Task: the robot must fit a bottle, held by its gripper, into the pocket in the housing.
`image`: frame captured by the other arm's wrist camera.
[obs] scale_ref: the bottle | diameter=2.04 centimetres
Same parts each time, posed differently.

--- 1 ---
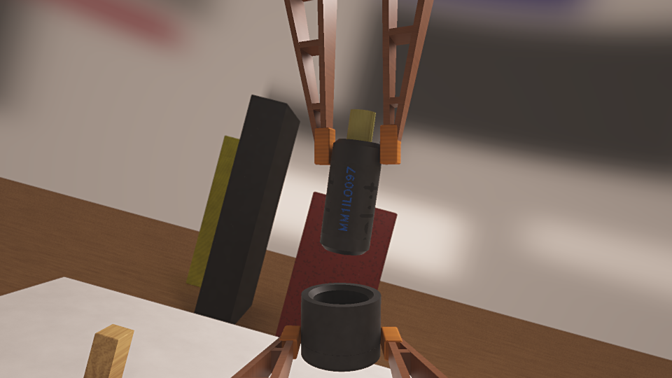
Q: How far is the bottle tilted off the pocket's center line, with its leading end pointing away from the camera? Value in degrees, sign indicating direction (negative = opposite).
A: 2.6
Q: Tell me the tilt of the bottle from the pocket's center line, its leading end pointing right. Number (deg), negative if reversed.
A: -7.4
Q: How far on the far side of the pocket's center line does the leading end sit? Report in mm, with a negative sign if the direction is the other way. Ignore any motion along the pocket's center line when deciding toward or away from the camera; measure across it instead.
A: 2.4
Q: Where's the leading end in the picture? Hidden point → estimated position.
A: (343, 249)
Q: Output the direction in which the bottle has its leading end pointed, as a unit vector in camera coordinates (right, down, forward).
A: [-0.13, 0.99, 0.07]

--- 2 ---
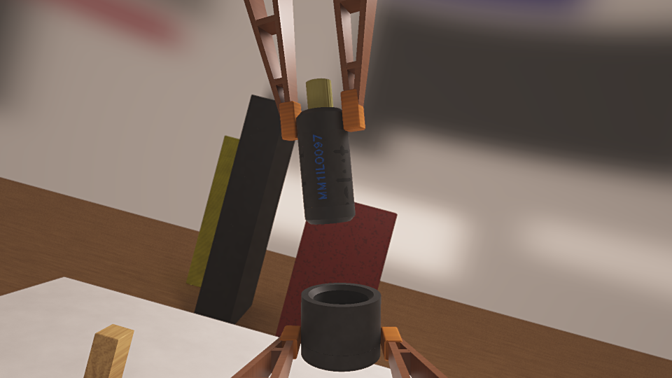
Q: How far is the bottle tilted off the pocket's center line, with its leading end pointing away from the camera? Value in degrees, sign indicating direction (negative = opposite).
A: -1.8
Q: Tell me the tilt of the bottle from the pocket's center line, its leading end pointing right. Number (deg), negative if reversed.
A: 5.4
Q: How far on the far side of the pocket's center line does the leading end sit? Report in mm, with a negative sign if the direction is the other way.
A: -0.4
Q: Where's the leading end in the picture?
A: (330, 221)
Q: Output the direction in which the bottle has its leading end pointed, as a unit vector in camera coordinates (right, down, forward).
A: [0.09, 1.00, 0.00]

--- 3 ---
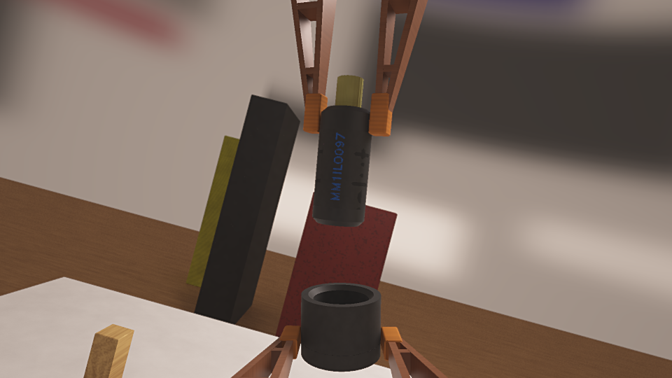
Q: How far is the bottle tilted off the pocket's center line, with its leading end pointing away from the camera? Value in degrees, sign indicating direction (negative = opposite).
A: -0.3
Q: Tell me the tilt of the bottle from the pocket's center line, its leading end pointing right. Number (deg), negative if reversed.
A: -4.7
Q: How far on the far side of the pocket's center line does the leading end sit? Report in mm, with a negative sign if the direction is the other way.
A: -4.6
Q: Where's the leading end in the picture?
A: (337, 223)
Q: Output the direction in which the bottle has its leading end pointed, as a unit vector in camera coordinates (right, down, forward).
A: [-0.09, 1.00, 0.02]

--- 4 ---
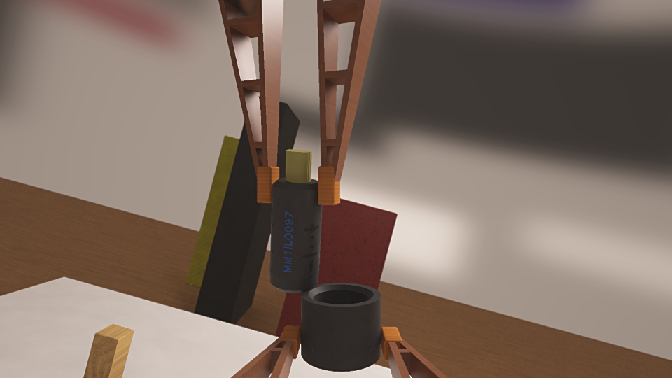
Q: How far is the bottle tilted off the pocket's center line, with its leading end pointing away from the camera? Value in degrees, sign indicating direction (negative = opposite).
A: 9.4
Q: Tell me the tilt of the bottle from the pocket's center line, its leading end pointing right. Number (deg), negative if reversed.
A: -2.5
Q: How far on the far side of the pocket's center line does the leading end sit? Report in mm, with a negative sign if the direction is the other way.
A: 7.8
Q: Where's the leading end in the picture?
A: (294, 284)
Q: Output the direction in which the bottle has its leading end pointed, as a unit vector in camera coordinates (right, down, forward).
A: [-0.06, 0.98, 0.19]

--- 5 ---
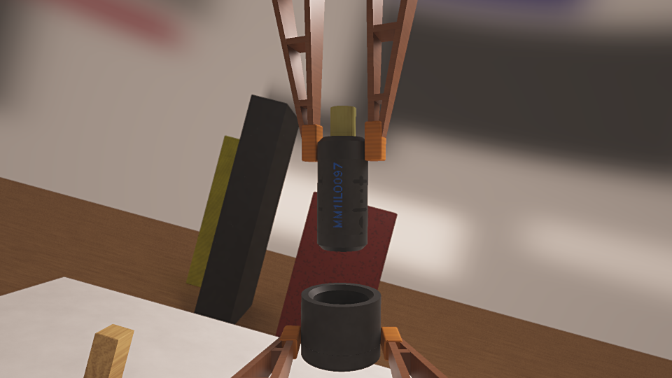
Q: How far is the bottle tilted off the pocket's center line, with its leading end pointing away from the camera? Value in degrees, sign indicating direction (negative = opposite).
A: 0.0
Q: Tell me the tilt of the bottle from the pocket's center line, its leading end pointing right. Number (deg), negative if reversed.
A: 0.0
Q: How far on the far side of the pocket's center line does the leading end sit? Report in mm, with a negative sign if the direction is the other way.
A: 0.8
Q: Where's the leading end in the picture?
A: (342, 248)
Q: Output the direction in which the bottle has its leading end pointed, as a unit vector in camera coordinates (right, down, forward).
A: [-0.01, 1.00, 0.03]

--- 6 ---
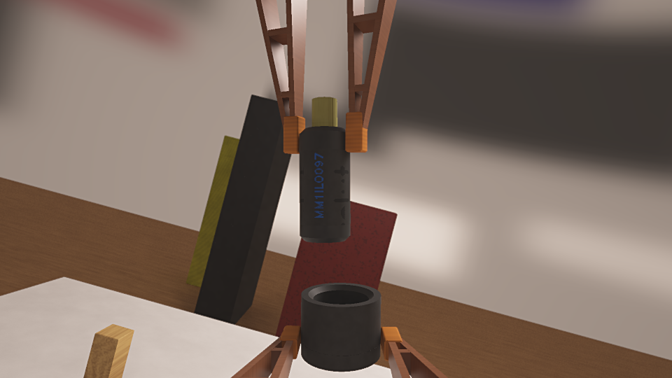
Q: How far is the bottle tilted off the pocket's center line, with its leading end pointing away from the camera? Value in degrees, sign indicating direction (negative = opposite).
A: -2.0
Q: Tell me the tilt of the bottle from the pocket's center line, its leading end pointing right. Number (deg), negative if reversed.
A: 0.6
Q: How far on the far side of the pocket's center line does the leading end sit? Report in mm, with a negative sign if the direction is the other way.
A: -0.5
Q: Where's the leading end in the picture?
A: (325, 240)
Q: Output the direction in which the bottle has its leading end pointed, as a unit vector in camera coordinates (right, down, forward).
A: [0.00, 1.00, -0.01]
